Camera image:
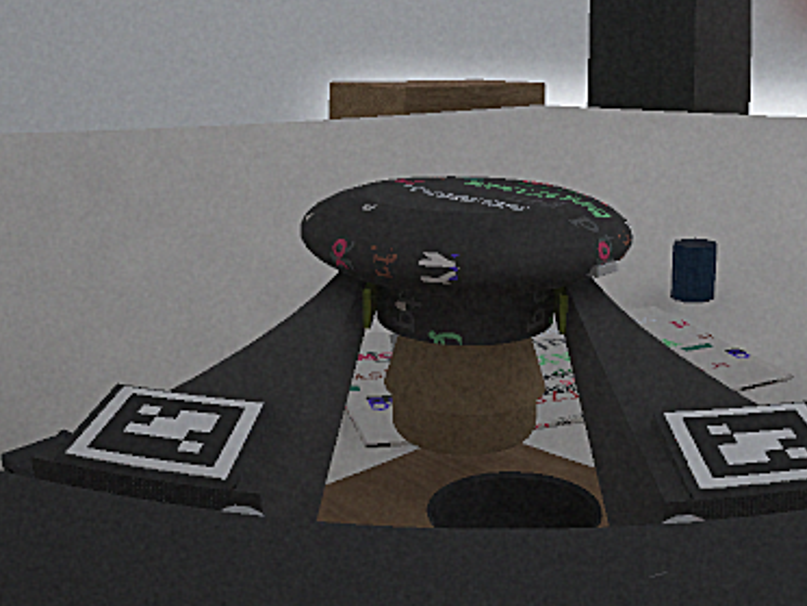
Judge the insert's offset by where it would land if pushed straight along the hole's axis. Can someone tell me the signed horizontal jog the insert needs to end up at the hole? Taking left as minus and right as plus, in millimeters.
+9.1 mm
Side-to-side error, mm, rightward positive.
-9.1 mm
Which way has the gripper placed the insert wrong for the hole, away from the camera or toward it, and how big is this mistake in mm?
Away from the camera, 13.4 mm.
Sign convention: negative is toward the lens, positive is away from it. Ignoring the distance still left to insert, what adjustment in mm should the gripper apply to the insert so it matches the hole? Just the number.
-13.4
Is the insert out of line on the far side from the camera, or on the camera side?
On the far side from the camera, 13.4 mm.
